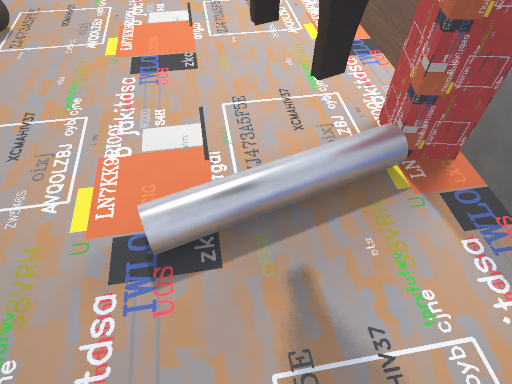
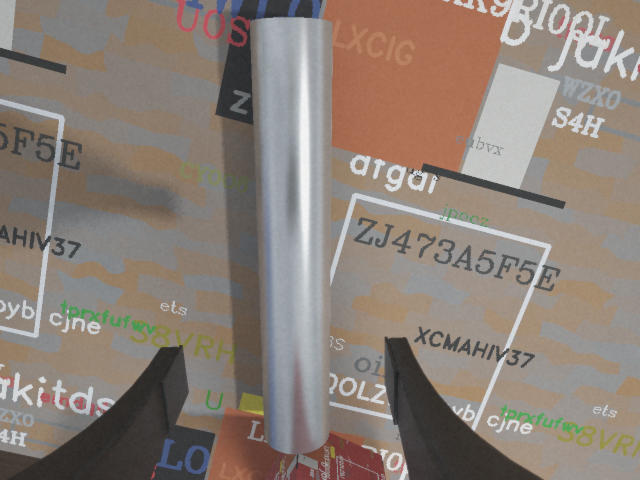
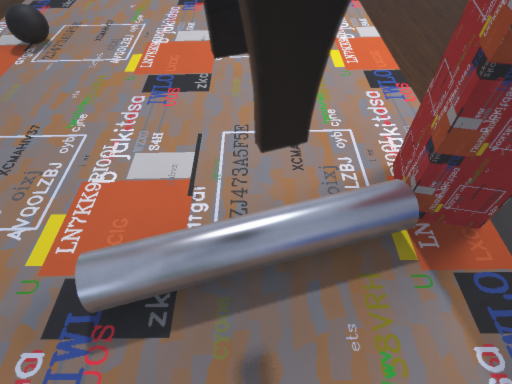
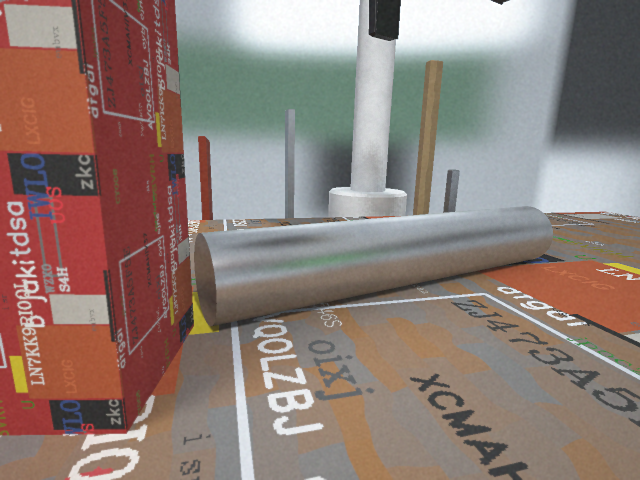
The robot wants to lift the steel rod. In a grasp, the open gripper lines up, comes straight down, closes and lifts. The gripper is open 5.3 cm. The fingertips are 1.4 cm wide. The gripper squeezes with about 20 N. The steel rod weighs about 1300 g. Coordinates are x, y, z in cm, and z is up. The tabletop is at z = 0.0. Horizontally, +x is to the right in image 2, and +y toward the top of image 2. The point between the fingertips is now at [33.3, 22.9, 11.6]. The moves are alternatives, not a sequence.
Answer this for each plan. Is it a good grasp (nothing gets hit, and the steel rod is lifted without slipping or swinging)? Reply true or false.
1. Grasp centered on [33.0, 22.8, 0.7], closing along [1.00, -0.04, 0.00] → true
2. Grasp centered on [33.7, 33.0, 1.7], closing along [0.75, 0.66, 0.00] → false
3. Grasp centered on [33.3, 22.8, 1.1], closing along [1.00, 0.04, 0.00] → true
